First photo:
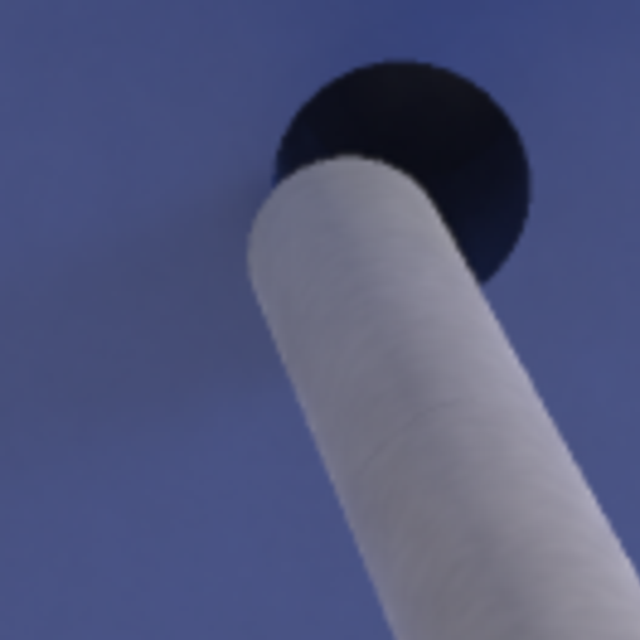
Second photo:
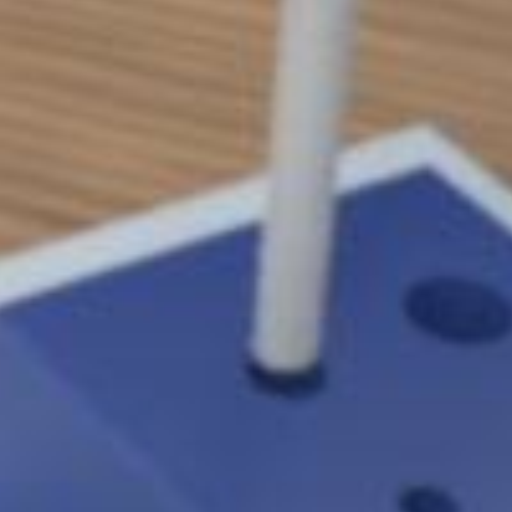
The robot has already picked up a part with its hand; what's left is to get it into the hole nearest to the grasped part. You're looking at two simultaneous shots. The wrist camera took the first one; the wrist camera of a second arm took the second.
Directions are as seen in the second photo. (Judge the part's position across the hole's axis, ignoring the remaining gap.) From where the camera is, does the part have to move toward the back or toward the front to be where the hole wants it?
front
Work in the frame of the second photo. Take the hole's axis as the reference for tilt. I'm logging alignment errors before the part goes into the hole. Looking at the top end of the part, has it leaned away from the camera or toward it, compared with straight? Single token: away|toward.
toward
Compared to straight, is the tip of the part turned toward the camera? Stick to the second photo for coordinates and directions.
No
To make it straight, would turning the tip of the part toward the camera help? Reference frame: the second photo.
Yes
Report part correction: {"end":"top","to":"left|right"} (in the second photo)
{"end":"top","to":"right"}
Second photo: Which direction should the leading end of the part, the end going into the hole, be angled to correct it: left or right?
left
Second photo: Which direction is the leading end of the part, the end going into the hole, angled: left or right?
right
